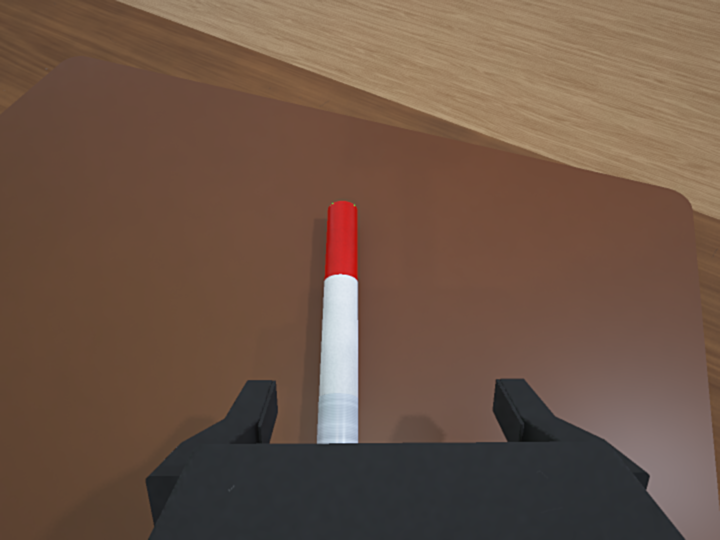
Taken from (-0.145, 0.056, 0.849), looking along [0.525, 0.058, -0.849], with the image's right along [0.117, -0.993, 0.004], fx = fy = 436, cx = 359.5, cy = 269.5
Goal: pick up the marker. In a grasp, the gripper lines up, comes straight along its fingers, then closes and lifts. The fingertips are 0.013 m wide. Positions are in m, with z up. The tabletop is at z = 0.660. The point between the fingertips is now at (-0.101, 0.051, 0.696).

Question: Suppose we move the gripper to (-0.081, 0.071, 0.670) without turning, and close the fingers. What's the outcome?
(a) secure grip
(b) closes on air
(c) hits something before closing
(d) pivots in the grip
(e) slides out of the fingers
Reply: a

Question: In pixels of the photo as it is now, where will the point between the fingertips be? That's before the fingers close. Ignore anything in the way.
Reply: (339, 361)

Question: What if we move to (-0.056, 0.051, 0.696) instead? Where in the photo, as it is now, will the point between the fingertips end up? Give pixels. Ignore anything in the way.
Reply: (395, 285)

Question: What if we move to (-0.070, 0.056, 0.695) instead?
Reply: (378, 316)

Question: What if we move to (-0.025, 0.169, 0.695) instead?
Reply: (145, 202)

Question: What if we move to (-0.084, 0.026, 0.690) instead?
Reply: (454, 363)

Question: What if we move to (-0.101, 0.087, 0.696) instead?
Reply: (284, 383)

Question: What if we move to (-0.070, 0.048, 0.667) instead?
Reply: (394, 345)
